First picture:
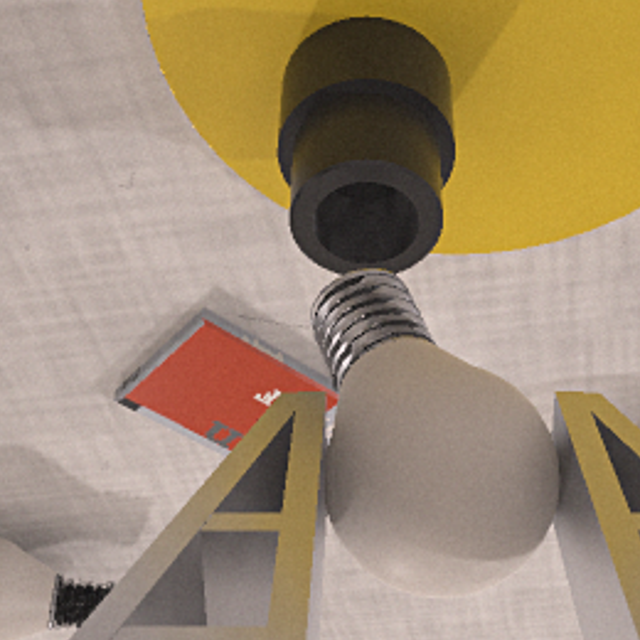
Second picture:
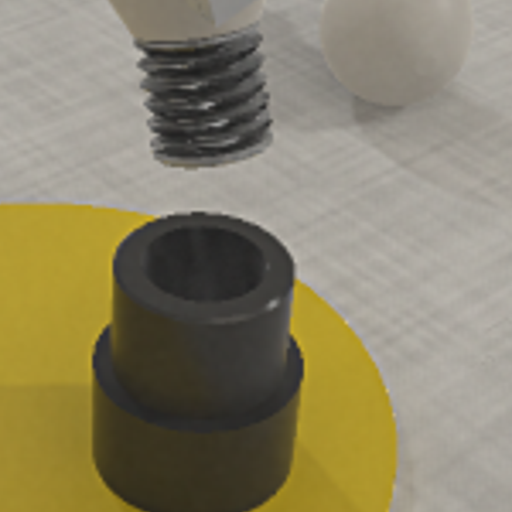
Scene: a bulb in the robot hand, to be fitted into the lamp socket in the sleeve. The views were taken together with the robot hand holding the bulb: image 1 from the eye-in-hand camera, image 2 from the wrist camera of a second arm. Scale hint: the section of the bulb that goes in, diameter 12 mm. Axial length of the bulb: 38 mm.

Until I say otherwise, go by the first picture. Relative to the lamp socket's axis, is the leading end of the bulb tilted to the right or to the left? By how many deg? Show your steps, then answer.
Leading end at [357, 306]
30 mm back along its center line: [454, 507]
If it were straight, that would be at [355, 524]
The difference has a component of 98.3 px to the right
At about 10.18 px/mm, that's 98.3 / 10.18 = 9.7 mm
Its rear end leans asin(9.7 / 30) = 19° that way, so its leading end points to the left
Answer: 19° left
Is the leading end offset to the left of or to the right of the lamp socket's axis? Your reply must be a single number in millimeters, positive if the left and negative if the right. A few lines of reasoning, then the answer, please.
Leading end at [357, 306], lamp socket at [366, 224]
Gap along the axis ≈ 14.3 mm
Pushed straight in, it lands at [358, 221]
Its miss has a component of 7.9 px to the left
Scale that way ≈ 8.3 px/mm
Offset = 7.9 / 8.3 = 1.0 mm
Answer: 1.0
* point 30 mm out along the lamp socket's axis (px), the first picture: [365, 414]
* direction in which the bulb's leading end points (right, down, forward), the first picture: [-0.32, -0.74, 0.59]
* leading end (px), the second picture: [213, 149]
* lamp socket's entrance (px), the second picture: [204, 262]
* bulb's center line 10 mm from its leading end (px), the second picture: [198, 45]
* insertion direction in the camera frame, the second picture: [-0.06, 0.77, 0.63]
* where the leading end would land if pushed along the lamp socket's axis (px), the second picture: [205, 269]
